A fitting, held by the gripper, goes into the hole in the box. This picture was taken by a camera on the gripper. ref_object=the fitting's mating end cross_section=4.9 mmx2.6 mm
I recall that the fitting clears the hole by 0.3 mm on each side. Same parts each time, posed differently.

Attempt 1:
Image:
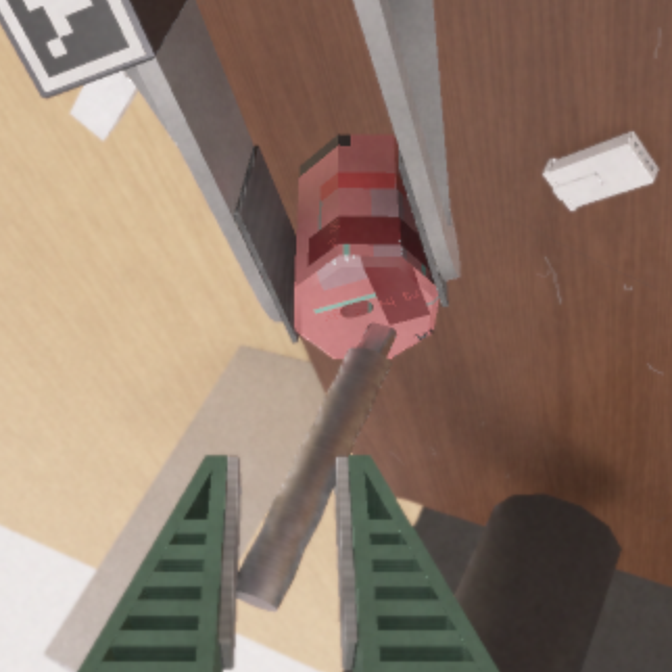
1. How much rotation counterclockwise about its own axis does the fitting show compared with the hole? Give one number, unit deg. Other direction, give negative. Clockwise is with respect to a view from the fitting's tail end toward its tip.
-17
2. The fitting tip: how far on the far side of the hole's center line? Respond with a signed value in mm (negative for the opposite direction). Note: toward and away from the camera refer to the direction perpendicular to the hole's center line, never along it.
0
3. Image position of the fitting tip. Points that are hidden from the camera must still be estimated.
(382, 329)
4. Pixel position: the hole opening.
(356, 309)

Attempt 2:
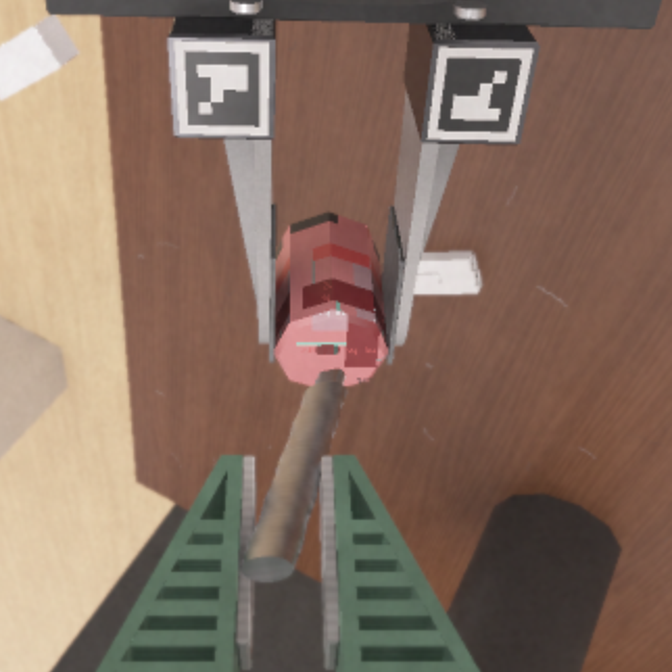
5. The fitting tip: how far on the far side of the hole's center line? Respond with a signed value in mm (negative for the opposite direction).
-25
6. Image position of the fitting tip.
(331, 376)
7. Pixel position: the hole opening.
(327, 350)

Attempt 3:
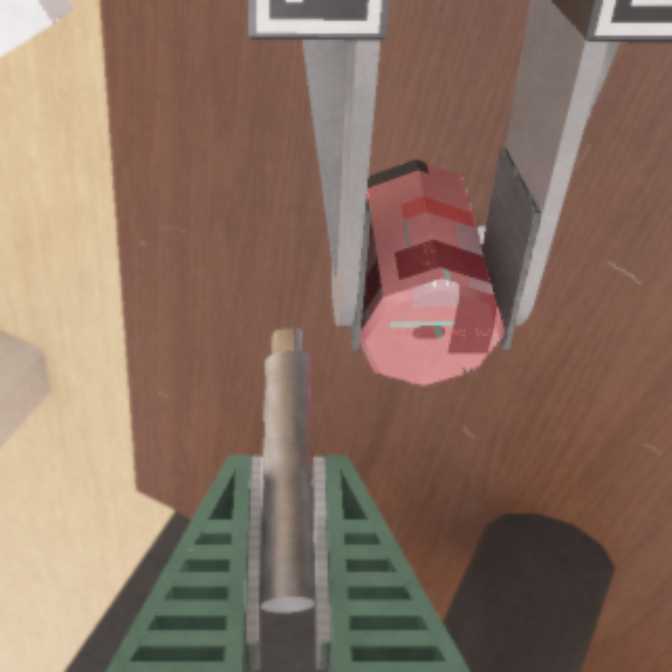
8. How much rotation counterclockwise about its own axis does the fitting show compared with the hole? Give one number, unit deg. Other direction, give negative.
12
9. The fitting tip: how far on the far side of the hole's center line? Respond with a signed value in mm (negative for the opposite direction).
-5
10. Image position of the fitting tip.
(287, 334)
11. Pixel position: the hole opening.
(428, 332)

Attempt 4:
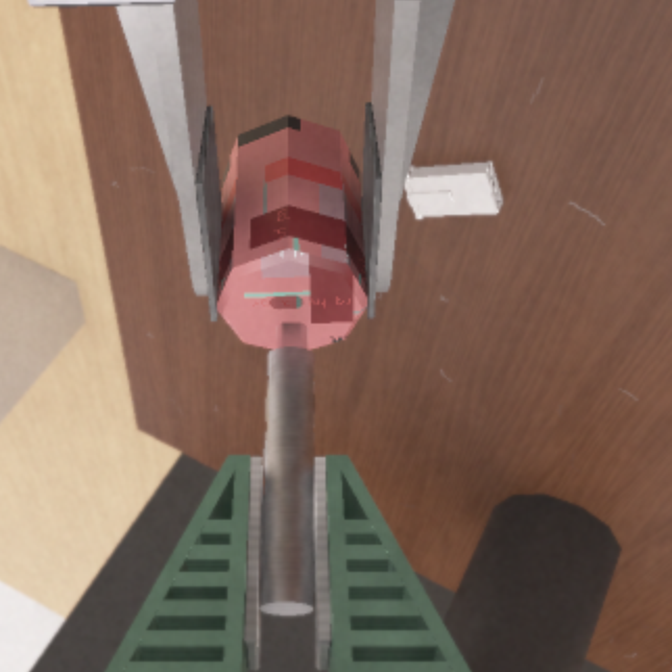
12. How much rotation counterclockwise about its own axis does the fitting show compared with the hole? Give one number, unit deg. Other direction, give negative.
-3
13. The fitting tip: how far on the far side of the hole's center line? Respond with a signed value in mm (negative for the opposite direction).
3
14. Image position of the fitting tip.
(292, 327)
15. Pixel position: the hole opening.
(286, 302)
